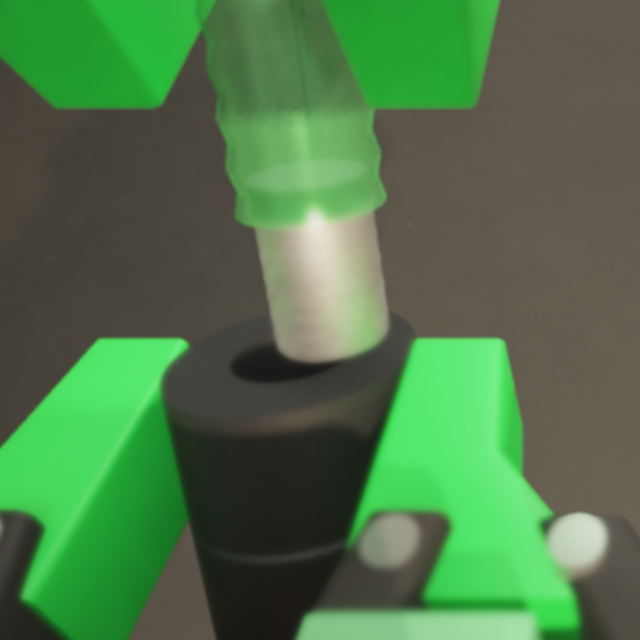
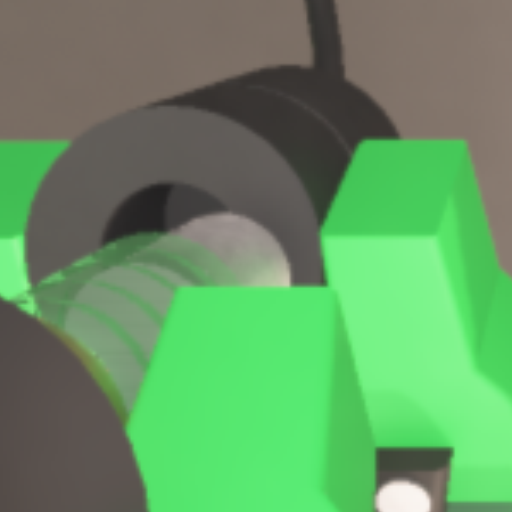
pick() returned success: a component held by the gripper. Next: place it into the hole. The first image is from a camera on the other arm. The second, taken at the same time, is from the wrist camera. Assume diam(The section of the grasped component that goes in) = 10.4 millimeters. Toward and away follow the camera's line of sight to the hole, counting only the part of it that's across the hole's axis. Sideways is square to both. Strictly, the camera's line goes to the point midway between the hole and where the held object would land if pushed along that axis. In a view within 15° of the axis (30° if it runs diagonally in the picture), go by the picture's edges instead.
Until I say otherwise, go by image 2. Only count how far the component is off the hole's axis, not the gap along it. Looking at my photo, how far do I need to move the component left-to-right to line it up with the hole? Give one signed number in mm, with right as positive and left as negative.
-5.1 mm

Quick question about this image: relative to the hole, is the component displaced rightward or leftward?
It's displaced rightward.

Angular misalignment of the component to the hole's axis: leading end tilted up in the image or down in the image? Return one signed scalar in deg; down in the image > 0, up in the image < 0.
-1

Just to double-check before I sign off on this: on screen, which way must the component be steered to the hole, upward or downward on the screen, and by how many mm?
Upward, 1.2 mm

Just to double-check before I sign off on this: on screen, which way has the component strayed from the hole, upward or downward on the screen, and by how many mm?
Downward, 1.2 mm
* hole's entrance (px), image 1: [293, 354]
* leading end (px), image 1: [335, 337]
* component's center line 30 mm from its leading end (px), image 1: [285, 35]
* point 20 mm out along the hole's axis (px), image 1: [262, 166]
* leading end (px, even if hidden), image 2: [226, 277]
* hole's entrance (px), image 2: [172, 254]
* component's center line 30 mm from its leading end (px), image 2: [55, 399]
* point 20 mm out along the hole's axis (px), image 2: [65, 319]
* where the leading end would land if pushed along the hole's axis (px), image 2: [236, 269]
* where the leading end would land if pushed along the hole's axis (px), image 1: [338, 360]

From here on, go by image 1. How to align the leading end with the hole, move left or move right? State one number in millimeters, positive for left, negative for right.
4.0
